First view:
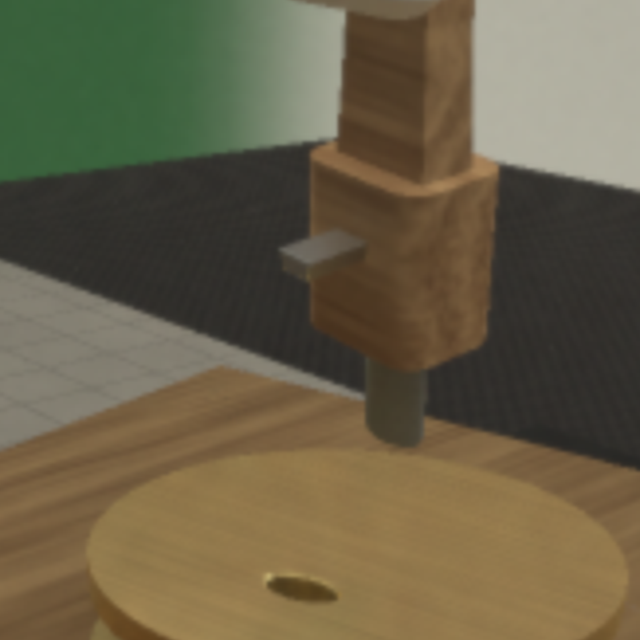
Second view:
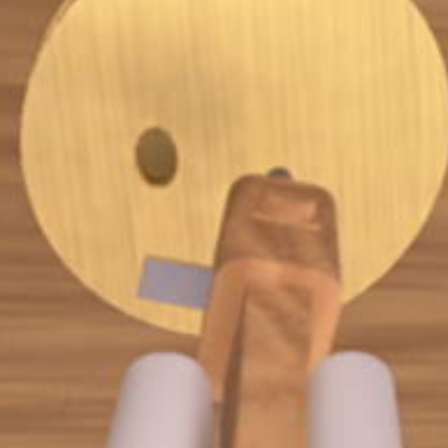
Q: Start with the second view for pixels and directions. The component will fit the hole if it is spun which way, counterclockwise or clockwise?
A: counterclockwise

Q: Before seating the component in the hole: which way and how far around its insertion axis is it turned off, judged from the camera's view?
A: clockwise 16°

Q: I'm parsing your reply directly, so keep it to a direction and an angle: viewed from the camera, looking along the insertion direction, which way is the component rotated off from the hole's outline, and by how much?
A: clockwise 16°

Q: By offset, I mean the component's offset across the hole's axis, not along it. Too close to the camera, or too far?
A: Too far.

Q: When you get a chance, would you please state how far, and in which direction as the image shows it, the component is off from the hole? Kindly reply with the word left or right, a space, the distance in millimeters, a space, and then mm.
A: right 12.3 mm

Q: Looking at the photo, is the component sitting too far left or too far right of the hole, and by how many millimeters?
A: Too far right, 12.3 mm

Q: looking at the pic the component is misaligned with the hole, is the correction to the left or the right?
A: to the left

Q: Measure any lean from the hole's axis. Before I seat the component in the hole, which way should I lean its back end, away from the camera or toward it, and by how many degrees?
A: Toward the camera, by 3 degrees.

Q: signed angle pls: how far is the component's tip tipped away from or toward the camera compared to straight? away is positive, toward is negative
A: -3°

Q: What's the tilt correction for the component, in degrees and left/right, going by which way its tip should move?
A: 10° left
